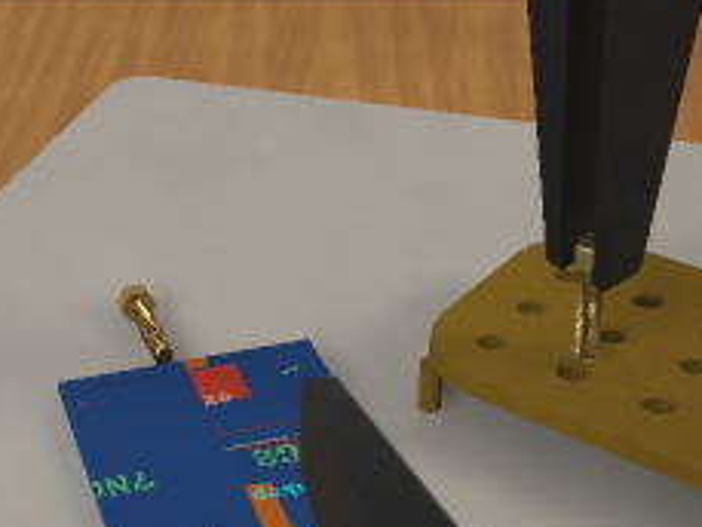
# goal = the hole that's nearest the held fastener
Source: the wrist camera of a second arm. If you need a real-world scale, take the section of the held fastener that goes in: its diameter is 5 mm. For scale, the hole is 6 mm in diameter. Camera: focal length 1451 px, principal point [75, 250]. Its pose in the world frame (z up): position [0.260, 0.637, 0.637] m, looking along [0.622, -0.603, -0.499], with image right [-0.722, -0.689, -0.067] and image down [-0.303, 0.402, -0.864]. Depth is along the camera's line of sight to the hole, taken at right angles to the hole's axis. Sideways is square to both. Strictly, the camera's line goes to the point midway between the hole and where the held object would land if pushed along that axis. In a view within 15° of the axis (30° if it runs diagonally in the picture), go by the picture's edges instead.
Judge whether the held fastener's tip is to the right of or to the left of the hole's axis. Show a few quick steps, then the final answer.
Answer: Lower end at [584, 355], hole at [571, 369]
Gap along the axis ≈ 1.5 mm
Pushed straight in, it lands at [583, 361]
Its miss has a component of 11.3 px to the right
Scale that way ≈ 5.11 px/mm
Offset = 11.3 / 5.11 = 2.2 mm
So: Right
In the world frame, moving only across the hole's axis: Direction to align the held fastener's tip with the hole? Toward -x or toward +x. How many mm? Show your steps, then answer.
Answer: Move to the right ≈ -2.2 mm, along [-0.92, -0.39, 0.00]
Move away from the viewer ≈ -3.6 mm, along [0.39, -0.92, 0.00]
x: -2.2 × -0.92 + -3.6 × 0.39 = 0.6 mm
So: +x, 0.6 mm
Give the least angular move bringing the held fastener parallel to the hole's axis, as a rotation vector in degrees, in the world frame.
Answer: [1, 0, 0]
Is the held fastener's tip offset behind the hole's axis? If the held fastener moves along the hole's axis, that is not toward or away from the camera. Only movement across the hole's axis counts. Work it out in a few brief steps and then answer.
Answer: Lower end at [584, 355], hole at [571, 369]
Gap along the axis ≈ 1.5 mm
Pushed straight in, it lands at [583, 361]
Its miss has a component of 9.5 px away from the viewer
Scale that way ≈ 2.68 px/mm
Offset = 9.5 / 2.68 = 3.5 mm
So: Yes
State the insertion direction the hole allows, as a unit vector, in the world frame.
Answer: [0.00, 0.00, -1.00]
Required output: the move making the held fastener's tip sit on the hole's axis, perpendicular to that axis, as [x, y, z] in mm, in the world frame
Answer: [0.6, 4.1, 0.0]
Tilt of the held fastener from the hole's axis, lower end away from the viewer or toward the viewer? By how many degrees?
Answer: Away, 1 deg
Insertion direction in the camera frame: [0.07, 0.86, 0.50]
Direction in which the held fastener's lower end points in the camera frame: [0.09, 0.86, 0.51]
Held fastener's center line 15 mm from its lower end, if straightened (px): [592, 294]
